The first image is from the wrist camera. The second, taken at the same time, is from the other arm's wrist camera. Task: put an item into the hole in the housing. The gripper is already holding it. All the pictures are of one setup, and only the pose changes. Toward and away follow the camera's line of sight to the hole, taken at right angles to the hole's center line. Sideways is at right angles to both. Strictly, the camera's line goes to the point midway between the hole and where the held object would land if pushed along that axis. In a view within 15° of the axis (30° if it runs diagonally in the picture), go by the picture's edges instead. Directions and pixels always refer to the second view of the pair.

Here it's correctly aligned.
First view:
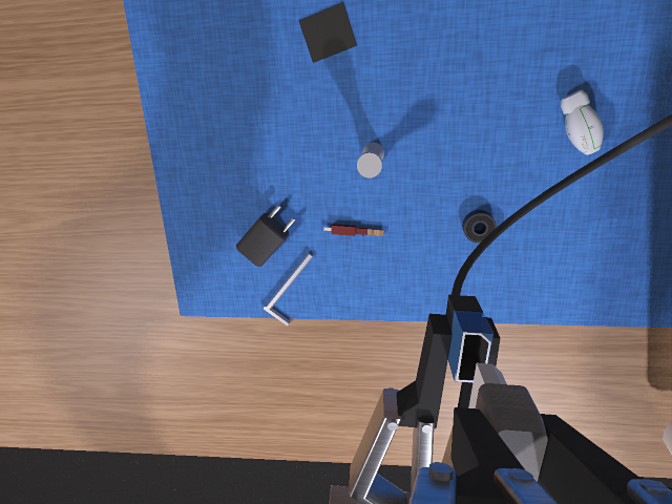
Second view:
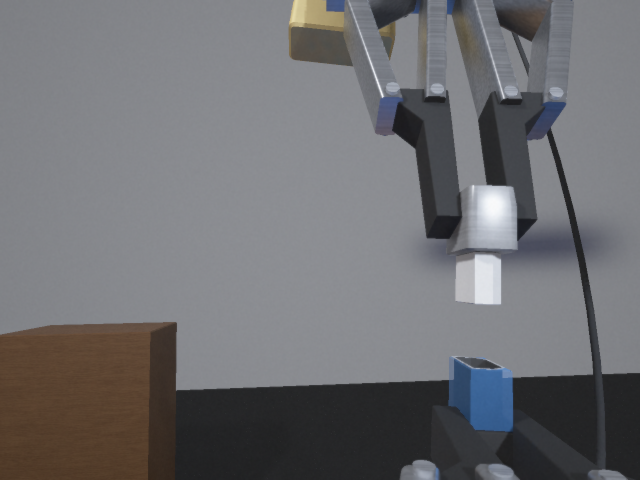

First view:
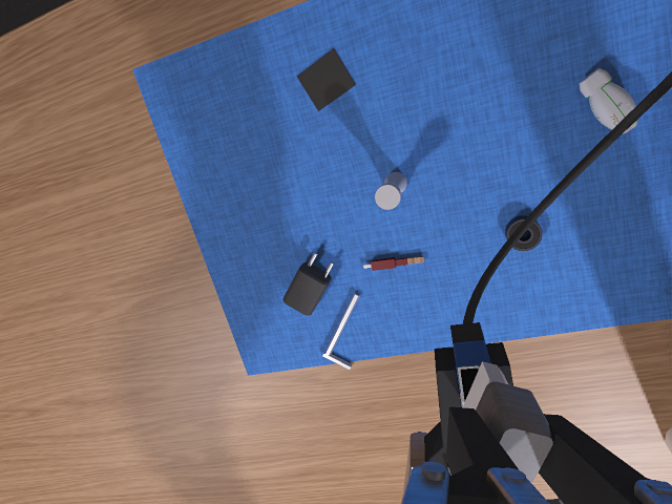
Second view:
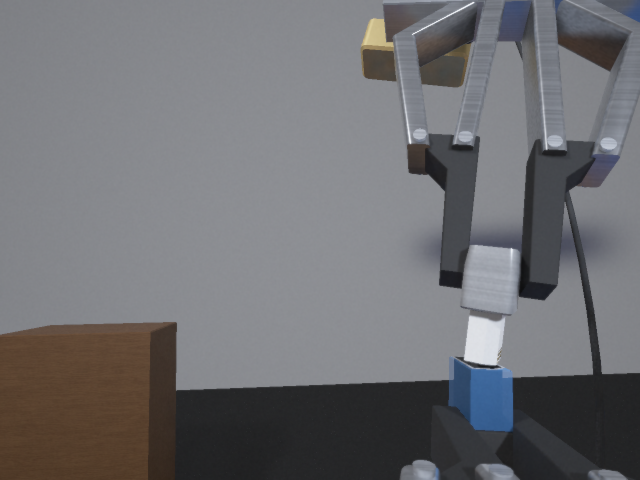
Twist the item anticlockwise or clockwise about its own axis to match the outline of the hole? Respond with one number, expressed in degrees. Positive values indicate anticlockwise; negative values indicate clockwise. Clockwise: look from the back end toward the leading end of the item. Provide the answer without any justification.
26
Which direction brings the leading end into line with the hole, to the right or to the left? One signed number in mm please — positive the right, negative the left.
-1.5
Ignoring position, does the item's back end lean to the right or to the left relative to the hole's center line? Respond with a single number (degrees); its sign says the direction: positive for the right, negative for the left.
6
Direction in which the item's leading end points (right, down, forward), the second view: [-0.13, 0.99, -0.04]

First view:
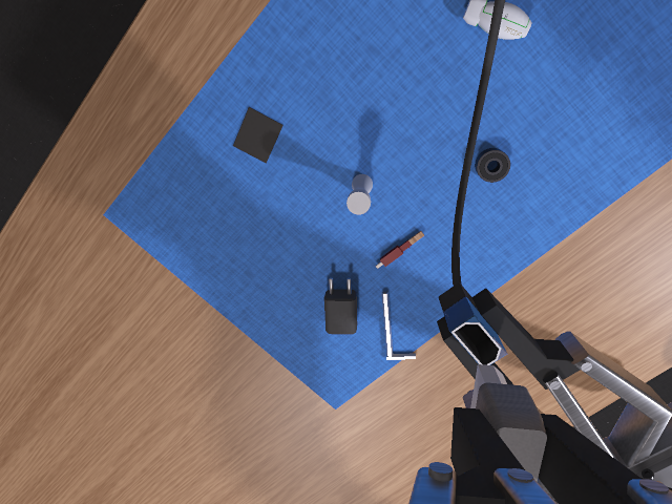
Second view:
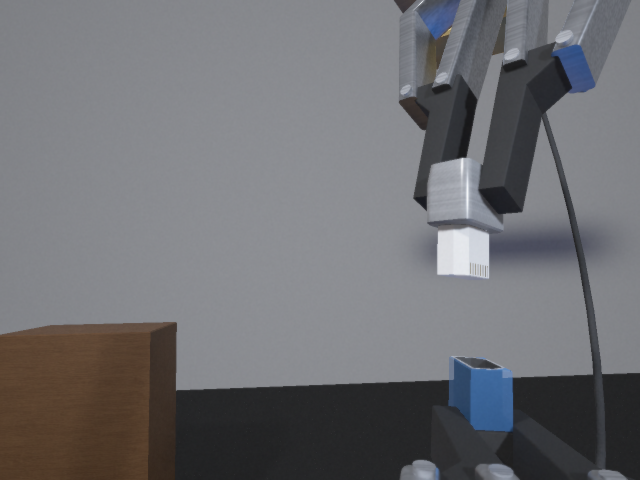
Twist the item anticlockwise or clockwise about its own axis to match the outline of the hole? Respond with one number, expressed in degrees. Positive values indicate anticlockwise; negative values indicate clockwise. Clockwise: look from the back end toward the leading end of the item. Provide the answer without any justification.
43
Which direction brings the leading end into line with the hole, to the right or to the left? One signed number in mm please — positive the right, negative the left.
3.7
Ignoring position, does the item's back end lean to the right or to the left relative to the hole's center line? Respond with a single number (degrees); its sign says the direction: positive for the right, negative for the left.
0
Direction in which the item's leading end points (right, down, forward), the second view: [-0.05, 0.99, -0.14]
